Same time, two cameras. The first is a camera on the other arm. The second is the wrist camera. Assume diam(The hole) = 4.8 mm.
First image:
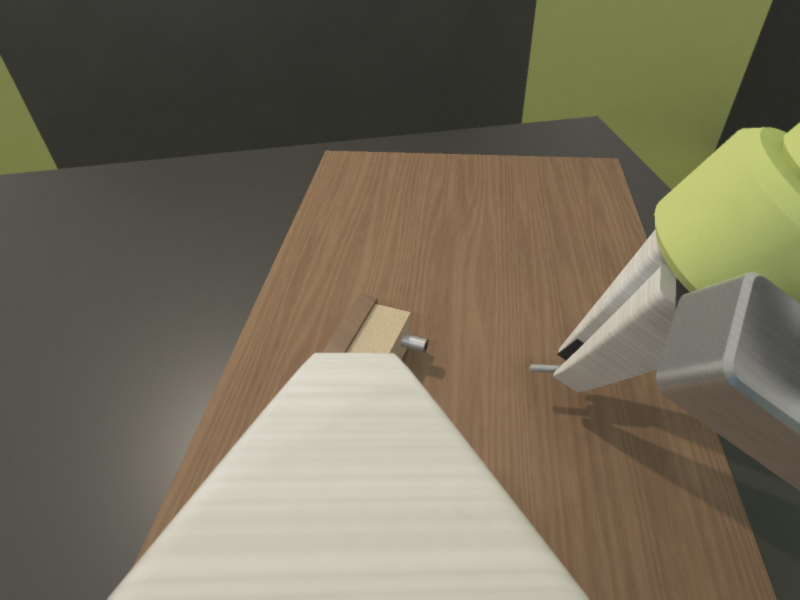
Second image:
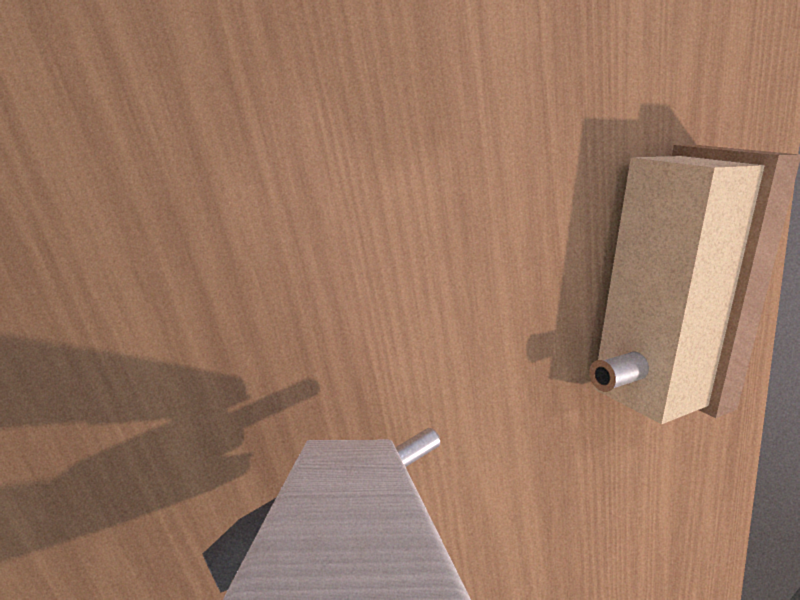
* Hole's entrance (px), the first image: (426, 345)
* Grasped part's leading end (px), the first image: (529, 368)
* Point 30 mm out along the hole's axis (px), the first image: (481, 359)
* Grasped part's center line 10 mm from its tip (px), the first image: (550, 369)
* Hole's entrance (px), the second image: (602, 375)
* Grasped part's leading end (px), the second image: (435, 435)
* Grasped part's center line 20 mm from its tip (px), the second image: (345, 490)
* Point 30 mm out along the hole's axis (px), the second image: (510, 404)
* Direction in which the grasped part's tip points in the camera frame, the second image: [0.81, -0.37, 0.46]
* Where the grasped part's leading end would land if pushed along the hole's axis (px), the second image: (623, 376)
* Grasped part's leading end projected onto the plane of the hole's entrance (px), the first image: (424, 341)
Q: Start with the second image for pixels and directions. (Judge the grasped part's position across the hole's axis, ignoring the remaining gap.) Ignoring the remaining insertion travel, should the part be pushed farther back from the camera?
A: Yes.
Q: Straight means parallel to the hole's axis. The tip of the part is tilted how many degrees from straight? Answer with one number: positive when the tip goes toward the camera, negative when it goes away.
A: +7°
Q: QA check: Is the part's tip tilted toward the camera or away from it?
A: The tip is tilted 7° toward the camera.
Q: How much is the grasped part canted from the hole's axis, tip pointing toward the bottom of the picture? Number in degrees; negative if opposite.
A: -12
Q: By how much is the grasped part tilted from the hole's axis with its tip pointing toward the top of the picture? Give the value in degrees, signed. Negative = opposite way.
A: 12
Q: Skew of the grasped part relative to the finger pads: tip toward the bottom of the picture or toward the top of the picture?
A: Up
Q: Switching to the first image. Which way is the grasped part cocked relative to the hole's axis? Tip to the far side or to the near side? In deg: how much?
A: Near side, 7 deg
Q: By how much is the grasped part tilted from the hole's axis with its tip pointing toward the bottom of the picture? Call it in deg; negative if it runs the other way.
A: 12
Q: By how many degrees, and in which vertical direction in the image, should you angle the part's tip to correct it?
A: 12° up
